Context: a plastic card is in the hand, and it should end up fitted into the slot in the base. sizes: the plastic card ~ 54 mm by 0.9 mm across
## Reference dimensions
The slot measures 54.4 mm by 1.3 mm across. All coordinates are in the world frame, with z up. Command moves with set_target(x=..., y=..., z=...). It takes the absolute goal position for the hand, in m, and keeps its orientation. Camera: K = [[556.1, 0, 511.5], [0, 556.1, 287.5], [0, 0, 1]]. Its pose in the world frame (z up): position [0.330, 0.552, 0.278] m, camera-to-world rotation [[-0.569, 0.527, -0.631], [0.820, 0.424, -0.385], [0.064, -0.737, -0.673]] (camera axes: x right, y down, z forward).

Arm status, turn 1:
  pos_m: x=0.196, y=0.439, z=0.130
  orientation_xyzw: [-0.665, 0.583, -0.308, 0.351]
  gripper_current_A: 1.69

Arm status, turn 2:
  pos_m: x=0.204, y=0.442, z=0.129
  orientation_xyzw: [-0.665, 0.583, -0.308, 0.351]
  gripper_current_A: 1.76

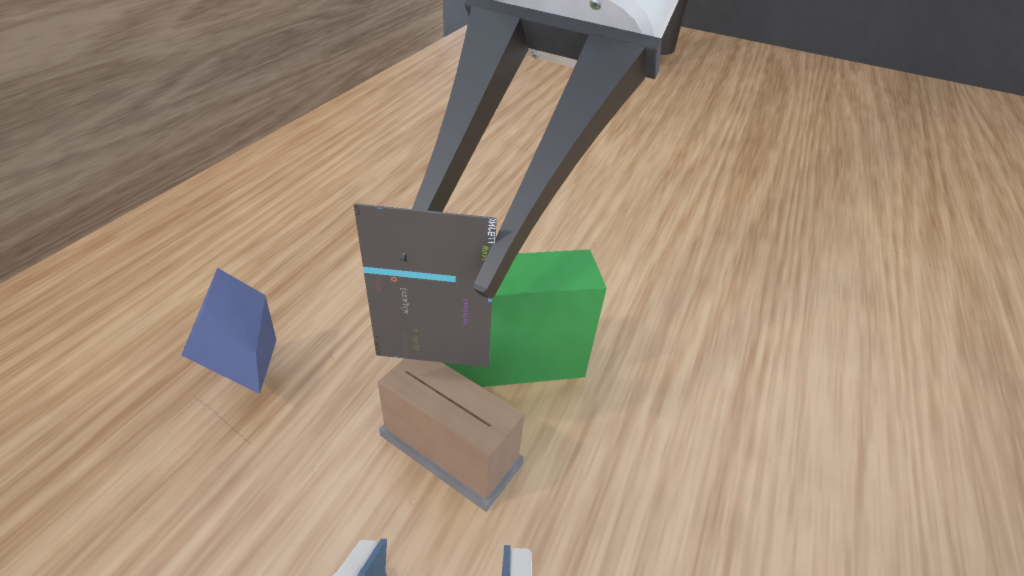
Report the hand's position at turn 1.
x=0.196, y=0.439, z=0.130
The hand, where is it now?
x=0.204, y=0.442, z=0.129
